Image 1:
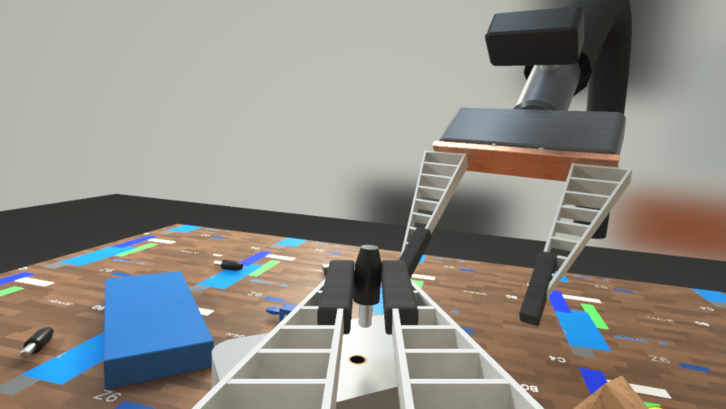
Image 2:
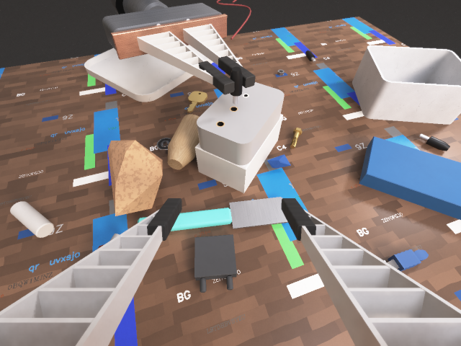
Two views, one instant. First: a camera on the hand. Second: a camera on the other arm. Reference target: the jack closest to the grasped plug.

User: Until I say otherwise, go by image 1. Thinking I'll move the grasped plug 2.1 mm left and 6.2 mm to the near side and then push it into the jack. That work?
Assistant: Yes. It's already straight, so go ahead.
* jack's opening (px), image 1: [357, 359]
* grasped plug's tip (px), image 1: [364, 326]
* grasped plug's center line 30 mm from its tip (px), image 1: [369, 254]
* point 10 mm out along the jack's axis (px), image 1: [358, 335]
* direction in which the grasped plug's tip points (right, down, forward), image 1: [-0.06, 0.98, 0.17]
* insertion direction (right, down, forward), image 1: [-0.06, 0.98, 0.17]
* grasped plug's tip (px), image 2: [235, 103]
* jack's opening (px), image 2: [233, 109]
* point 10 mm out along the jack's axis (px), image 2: [234, 100]
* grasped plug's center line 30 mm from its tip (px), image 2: [236, 72]
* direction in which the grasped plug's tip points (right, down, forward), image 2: [-0.01, 0.62, 0.78]
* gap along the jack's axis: 11.3 mm
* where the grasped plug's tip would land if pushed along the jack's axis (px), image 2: [235, 113]
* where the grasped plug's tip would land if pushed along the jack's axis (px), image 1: [363, 352]
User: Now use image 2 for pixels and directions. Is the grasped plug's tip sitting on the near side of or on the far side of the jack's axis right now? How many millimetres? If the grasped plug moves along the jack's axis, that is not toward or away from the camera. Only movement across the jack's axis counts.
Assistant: near side, 6.3 mm
